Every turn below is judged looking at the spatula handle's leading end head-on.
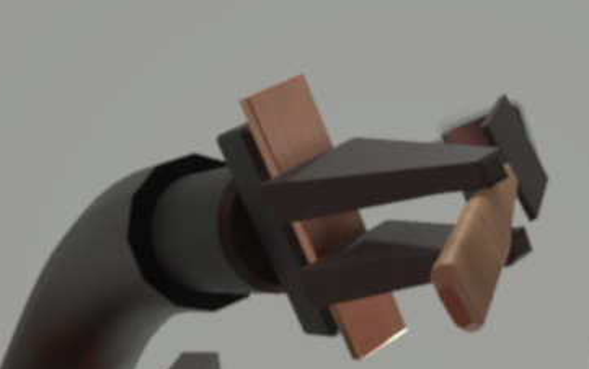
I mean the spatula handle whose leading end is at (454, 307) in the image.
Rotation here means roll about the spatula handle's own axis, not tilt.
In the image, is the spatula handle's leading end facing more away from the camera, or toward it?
toward

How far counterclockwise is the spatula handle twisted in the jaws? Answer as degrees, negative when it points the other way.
9
